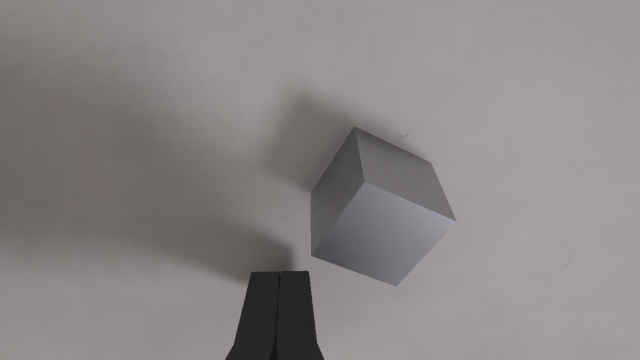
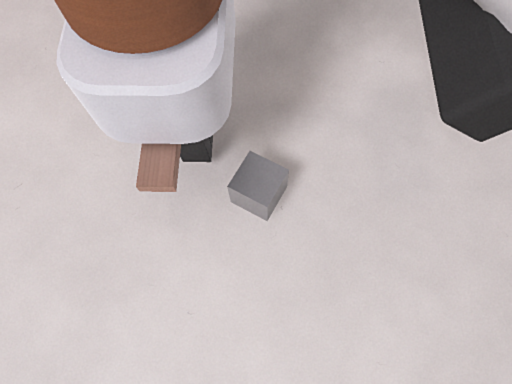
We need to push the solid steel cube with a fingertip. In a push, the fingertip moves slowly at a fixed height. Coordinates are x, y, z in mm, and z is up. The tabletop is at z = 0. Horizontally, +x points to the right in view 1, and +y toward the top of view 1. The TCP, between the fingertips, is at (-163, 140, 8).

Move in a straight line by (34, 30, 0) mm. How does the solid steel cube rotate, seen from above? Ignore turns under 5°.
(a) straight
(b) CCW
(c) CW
b
